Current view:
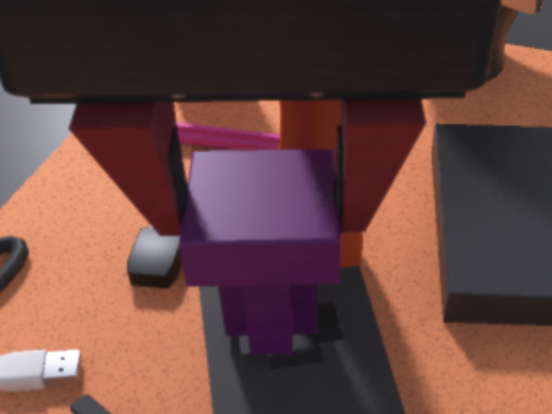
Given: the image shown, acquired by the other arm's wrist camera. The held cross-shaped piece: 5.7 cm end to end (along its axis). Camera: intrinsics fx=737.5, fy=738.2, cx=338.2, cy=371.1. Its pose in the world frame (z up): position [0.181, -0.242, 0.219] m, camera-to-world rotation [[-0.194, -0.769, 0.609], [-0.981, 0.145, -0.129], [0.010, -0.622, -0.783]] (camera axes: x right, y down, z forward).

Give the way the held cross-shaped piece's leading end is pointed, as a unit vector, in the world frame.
[-0.02, 0.00, -1.00]
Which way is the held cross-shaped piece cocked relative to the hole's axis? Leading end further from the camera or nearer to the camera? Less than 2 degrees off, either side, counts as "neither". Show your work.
Leading end at (272, 322)
50 mm back along its center line: (263, 210)
If it were straight, that would be at (263, 213)
The difference has a component of 2.5 px further from the camera
At about 2.09 px/mm, that's 2.5 / 2.09 = 1.2 mm
Its upper end leans asin(1.2 / 50) = 1° that way, so its leading end points nearer to the camera
Answer: neither
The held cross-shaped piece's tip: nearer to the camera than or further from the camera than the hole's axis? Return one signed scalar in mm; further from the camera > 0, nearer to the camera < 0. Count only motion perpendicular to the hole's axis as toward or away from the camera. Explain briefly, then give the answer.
Leading end at (272, 322), hole at (289, 327)
Gap along the axis ≈ 1.8 mm
Pushed straight in, it lands at (273, 325)
Its miss has a component of 2.7 px further from the camera
Scale that way ≈ 2.05 px/mm
Offset = 2.7 / 2.05 = 1.3 mm
Answer: 1.3
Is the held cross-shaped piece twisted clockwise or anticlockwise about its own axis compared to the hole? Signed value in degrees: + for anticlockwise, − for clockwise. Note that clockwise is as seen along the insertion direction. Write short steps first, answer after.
Across its leading end, its midline runs from (230, 323) to (314, 321)
Matched to the hole, that would run from (230, 328) to (314, 316)
So it's rolled about 9° clockwise
Answer: -9
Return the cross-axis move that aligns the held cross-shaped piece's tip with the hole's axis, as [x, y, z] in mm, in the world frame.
[-1.8, -5.6, 0.0]
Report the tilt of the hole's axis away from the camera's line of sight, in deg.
42 degrees
